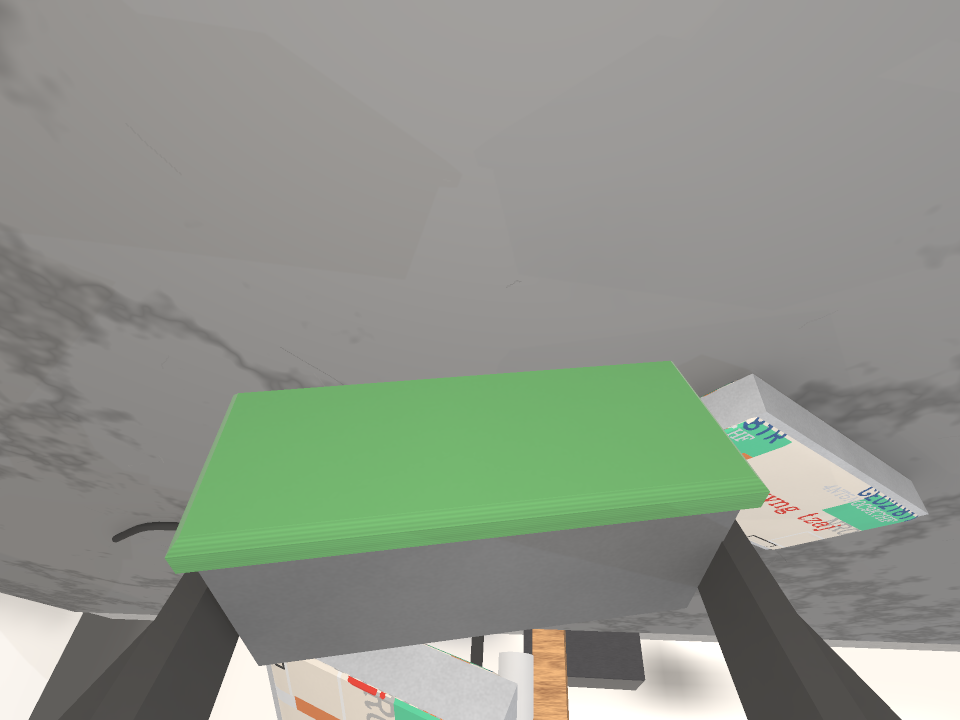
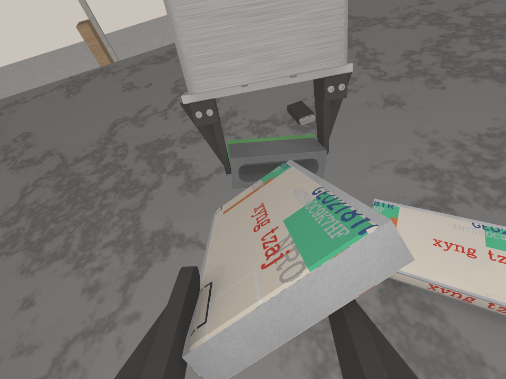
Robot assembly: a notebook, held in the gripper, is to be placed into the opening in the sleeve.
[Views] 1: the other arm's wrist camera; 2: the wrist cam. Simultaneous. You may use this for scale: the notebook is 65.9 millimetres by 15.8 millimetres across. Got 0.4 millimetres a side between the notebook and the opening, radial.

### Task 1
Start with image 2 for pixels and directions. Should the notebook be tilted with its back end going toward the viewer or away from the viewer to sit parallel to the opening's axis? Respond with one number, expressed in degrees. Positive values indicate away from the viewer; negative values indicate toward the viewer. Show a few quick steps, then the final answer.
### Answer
If it were straight, the notebook would be seen about 34° from end-on
It's seen about 16° from end-on
Its back end leans 34 - 16 = 18° toward the viewer, so its leading end points away from the viewer
Final answer: 18
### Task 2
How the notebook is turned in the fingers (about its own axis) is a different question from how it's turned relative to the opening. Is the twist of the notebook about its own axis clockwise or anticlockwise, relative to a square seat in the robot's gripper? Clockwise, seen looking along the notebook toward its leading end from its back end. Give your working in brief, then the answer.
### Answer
Across its leading end, its midline runs from [218, 221] to [295, 167]
Square in the fingers, that would run from [209, 197] to [302, 192]
So it's rolled about 33° anticlockwise
Final answer: anticlockwise
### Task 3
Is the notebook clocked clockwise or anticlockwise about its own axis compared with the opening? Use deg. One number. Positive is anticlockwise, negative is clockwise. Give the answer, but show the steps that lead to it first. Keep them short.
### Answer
Across its leading end, its midline runs from [218, 221] to [295, 167]
Matched to the opening, that would run from [209, 199] to [302, 191]
So it's rolled about 32° anticlockwise
Final answer: 32
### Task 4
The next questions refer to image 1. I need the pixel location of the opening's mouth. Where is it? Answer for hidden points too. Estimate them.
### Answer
[474, 564]
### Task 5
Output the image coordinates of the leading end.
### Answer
[379, 655]
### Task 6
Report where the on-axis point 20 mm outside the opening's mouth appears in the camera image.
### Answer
[473, 612]
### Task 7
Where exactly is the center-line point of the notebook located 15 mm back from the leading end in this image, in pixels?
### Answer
[383, 699]
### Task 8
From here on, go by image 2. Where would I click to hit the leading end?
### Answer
[256, 195]
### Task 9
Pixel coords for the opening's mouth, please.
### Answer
[279, 170]
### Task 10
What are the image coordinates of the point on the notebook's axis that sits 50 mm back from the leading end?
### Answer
[265, 221]
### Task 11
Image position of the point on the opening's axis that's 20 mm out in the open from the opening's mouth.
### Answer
[284, 182]
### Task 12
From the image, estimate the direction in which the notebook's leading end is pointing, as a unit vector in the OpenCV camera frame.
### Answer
[-0.08, -0.25, 0.97]
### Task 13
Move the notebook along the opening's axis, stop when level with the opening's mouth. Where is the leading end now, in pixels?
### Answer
[251, 172]
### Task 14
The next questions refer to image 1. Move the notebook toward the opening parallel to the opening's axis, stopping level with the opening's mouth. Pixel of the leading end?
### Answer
[359, 580]
